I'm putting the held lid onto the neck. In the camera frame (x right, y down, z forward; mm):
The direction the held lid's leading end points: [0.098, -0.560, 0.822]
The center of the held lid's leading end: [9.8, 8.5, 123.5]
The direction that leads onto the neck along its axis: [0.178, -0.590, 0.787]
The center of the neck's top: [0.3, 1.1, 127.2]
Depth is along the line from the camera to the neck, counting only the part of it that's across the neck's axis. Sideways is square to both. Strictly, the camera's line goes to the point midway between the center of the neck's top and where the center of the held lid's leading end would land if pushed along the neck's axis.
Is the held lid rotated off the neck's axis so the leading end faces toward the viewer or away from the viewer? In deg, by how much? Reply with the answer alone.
3° away
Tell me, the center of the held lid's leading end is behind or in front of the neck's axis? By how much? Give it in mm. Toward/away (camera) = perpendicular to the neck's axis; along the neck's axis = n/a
2.0 mm behind
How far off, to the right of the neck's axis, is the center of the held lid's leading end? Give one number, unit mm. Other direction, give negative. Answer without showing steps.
11.2
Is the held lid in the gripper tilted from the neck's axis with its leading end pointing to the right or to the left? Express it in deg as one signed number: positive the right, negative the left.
-4
